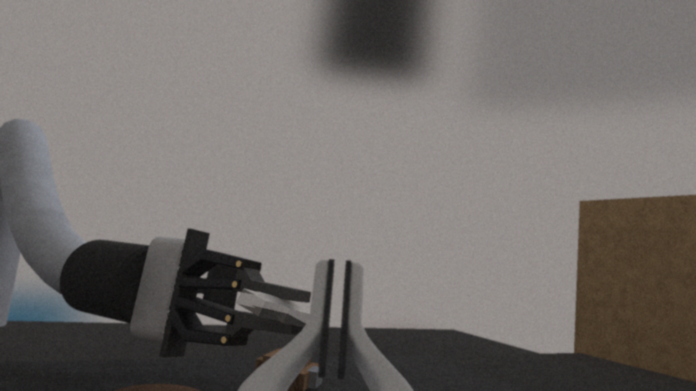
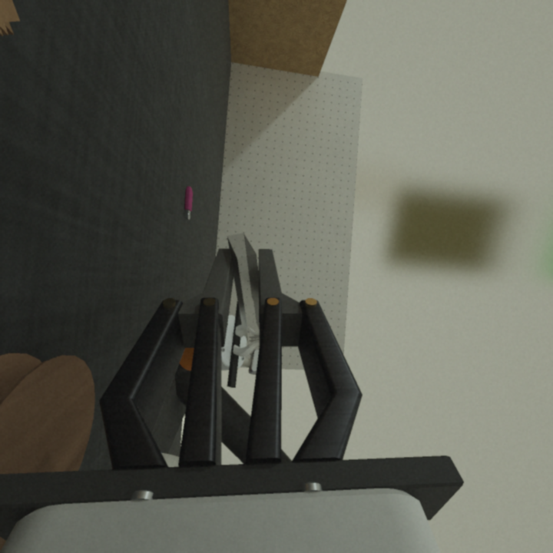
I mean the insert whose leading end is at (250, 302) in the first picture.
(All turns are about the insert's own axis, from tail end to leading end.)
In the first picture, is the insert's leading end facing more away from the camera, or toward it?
toward

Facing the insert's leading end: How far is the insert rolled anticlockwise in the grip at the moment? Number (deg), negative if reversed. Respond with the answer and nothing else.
-15

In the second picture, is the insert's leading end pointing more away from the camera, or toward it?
away
